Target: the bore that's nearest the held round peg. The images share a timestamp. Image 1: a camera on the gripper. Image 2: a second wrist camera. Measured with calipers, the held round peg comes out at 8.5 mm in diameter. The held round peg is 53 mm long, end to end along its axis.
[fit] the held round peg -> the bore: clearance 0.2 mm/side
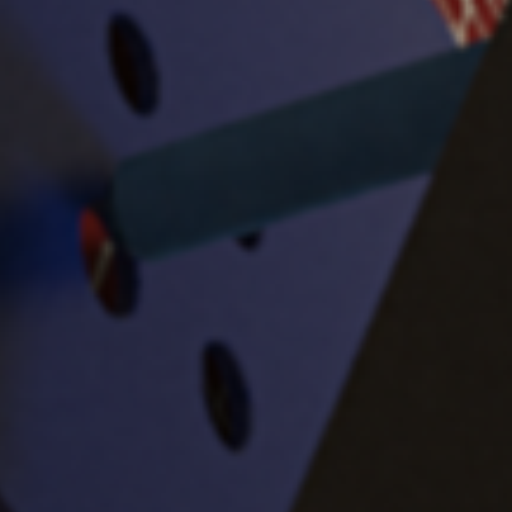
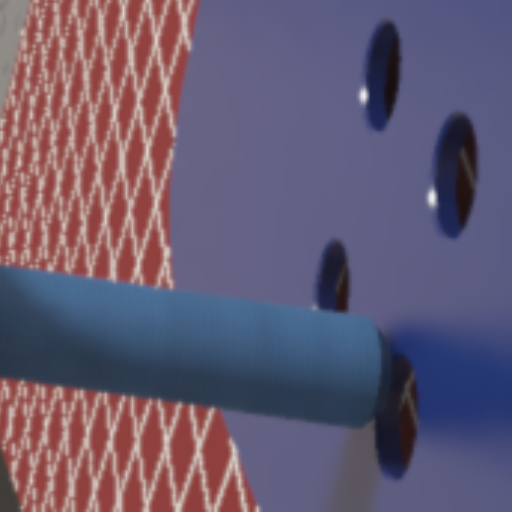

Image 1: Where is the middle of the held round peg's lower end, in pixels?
(124, 214)
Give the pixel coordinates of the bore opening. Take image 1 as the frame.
(111, 258)
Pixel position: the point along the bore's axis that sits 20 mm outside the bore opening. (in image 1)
(345, 184)
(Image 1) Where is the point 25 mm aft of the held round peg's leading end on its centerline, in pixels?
(413, 119)
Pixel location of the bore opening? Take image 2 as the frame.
(395, 417)
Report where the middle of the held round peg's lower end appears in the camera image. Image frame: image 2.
(379, 374)
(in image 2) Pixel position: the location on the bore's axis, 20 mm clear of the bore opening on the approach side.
(133, 382)
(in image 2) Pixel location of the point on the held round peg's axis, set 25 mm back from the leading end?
(58, 329)
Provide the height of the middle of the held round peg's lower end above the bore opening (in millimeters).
0 mm
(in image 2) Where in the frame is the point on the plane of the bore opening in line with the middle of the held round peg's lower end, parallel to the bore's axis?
(381, 375)
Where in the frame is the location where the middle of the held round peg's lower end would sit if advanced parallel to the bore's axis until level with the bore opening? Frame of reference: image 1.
(122, 215)
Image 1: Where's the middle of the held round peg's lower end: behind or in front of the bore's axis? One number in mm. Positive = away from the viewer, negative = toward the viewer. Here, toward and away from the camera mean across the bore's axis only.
4
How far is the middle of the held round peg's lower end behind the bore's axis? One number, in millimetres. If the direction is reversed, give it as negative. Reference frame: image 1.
4
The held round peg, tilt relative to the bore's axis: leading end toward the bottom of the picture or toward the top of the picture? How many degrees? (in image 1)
0°
